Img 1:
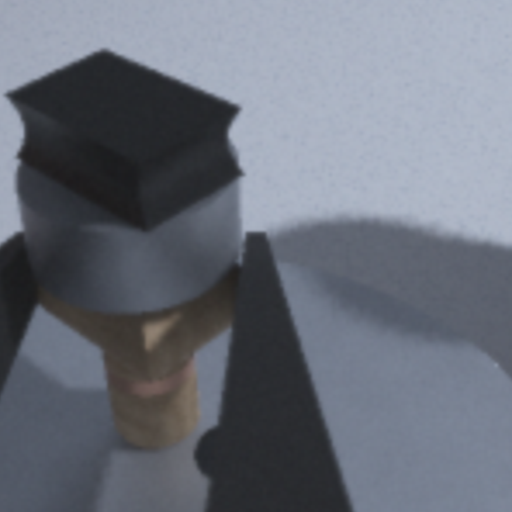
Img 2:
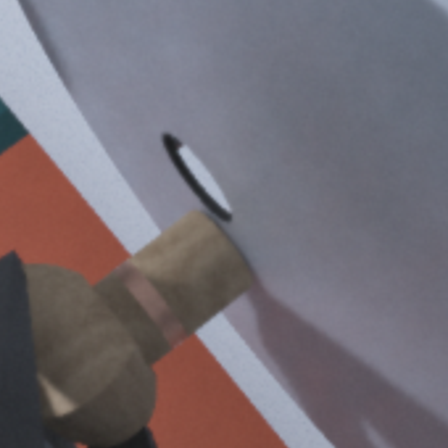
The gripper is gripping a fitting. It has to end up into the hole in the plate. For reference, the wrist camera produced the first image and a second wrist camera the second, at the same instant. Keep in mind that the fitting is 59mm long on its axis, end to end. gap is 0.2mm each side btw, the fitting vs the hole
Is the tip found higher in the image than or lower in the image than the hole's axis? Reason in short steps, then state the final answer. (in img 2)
Tip at (222, 247), hole at (196, 177)
Gap along the axis ≈ 0.5 mm
Pushed straight in, it lands at (225, 245)
Its miss has a component of 70.6 px toward the bottom of the picture
Scale that way ≈ 7.19 px/mm
Offset = 70.6 / 7.19 = 9.8 mm
Final answer: lower
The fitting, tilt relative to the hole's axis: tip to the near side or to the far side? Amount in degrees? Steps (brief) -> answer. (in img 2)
If it were straight, the fitting would be seen about 79° from end-on
It's seen about 79° from end-on
Its tail end leans 79 - 79 = 0°
Final answer: 0 degrees
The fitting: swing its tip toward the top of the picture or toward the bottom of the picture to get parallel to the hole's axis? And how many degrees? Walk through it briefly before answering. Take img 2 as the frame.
Tip at (222, 247)
30 mm back along its center line: (58, 373)
If it were straight, that would be at (58, 372)
The difference has a component of 1.0 px toward the bottom of the picture
At about 6.91 px/mm, that's 1.0 / 6.91 = 0.1 mm
Its tail end leans asin(0.1 / 30) = 0° that way
Final answer: 0 degrees
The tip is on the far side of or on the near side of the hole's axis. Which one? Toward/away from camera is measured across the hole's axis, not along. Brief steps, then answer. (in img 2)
Img 2: tip at (222, 247), hole at (196, 177)
Img 1: tip at (156, 417), hole at (240, 452)
Let g be the gap along the axis, d the offset away from img 2's camera, and s the offset downward in img 2
s ≈ 9.8 mm
In img 2 it looks 3.0 mm out along the axis: 0.98 g + 0.22 d - 0.01 s = 3.0
In img 1 it looks 6.4 mm out along the axis: 0.67 g + 0.7 d - 0.25 s = 6.4
Solving: g = 0.4 mm, d = 12.2 mm
Final answer: far side
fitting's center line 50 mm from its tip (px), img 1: (125, 157)
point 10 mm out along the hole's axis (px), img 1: (237, 409)
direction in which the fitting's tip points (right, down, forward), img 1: [0.01, 0.81, 0.59]
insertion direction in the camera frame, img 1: [0.00, 0.81, 0.59]
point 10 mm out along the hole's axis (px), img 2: (136, 223)
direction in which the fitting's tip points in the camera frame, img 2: [0.80, -0.60, 0.05]
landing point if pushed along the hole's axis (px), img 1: (157, 419)
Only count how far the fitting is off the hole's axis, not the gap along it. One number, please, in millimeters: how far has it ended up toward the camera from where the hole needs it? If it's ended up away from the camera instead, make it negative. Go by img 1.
-8.9 mm
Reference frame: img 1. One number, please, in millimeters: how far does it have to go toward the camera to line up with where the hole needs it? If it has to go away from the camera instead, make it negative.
+8.9 mm
